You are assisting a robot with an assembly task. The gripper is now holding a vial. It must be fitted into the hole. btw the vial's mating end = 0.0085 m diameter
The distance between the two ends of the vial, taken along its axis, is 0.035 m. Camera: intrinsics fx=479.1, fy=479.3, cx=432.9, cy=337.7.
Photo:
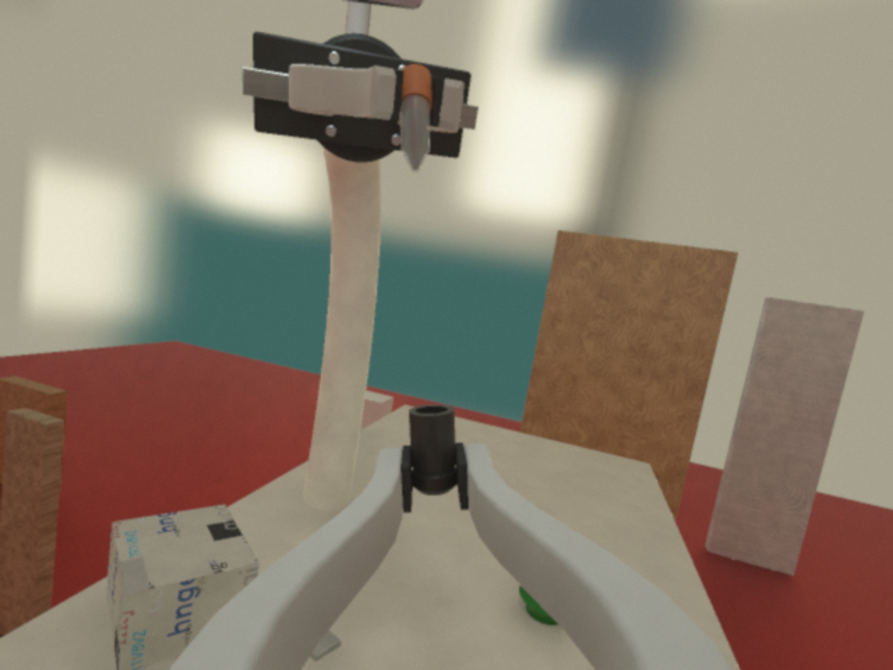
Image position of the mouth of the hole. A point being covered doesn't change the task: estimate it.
(431, 409)
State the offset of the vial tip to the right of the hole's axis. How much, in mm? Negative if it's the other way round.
-1.6
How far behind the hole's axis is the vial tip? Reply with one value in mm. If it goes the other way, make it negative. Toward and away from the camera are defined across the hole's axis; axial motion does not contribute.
5.3
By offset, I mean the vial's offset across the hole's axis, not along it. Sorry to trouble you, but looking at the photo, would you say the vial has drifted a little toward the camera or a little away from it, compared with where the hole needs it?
away
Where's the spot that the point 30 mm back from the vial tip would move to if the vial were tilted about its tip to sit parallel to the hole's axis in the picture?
(410, 61)
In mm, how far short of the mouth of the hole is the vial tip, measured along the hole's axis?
70.0 mm
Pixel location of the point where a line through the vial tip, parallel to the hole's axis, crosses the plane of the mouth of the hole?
(426, 405)
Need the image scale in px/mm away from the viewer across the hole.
0.8
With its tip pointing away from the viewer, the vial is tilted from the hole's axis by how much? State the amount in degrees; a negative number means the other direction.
-25
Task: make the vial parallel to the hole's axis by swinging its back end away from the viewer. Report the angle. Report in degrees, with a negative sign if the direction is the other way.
-25
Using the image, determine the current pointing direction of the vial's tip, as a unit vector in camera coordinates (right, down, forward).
[0.01, 0.94, -0.34]
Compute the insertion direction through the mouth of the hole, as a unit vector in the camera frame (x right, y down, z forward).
[0.04, 0.99, 0.09]
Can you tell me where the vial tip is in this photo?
(415, 170)
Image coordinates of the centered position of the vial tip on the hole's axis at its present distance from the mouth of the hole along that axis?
(420, 164)
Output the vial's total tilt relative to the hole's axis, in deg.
25 degrees
